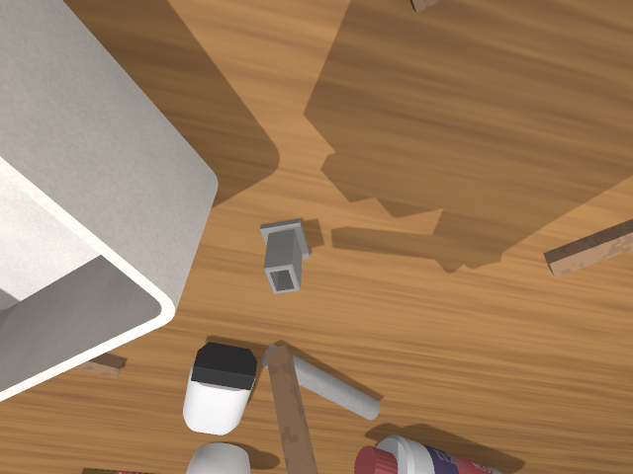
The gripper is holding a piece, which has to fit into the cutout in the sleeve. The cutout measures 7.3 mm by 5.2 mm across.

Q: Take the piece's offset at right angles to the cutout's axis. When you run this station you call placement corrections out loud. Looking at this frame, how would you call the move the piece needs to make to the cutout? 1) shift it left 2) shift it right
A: 1
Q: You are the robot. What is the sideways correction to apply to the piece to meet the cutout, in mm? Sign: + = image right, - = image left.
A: -0.8 mm
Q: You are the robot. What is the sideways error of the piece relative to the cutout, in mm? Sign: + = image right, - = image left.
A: +0.8 mm
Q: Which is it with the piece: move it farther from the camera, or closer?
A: Move it closer to the camera, 3.7 mm.
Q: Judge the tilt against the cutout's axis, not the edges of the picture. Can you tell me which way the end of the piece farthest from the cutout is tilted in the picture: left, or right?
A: Right
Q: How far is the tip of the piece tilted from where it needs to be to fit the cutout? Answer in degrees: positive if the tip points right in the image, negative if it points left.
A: -15.3°
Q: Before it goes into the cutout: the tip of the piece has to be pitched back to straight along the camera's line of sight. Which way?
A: Away from the lens
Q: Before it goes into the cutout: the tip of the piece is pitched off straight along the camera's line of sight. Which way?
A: Toward the lens
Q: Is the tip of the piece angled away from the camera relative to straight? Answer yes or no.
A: no
